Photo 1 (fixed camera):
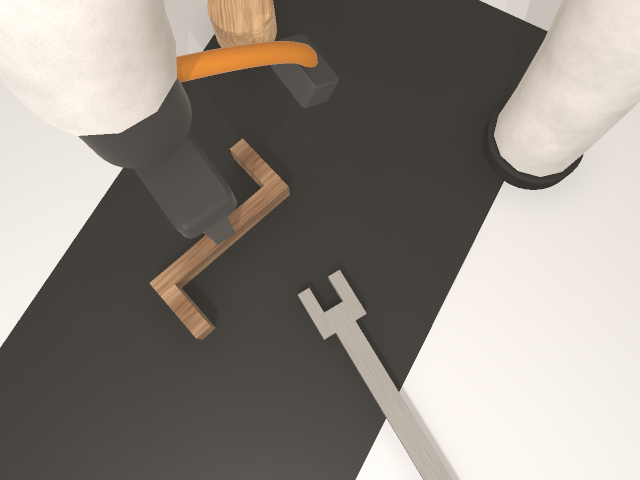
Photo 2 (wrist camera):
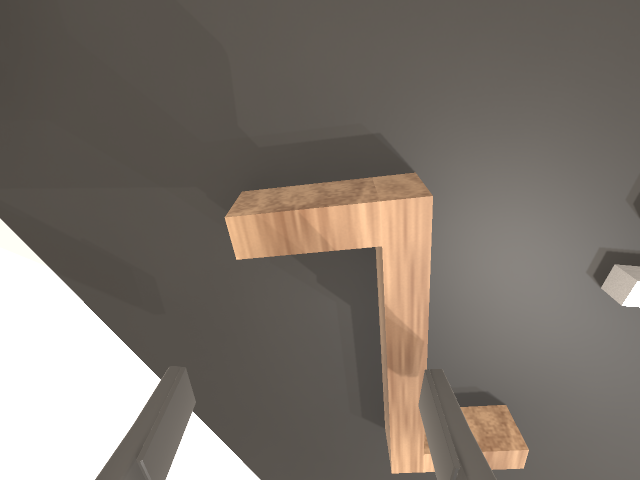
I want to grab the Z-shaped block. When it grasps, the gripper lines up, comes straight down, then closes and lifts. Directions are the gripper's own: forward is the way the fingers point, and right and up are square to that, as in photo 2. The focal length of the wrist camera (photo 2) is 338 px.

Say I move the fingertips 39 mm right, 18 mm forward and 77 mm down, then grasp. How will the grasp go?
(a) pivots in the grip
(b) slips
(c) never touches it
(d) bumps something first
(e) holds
d
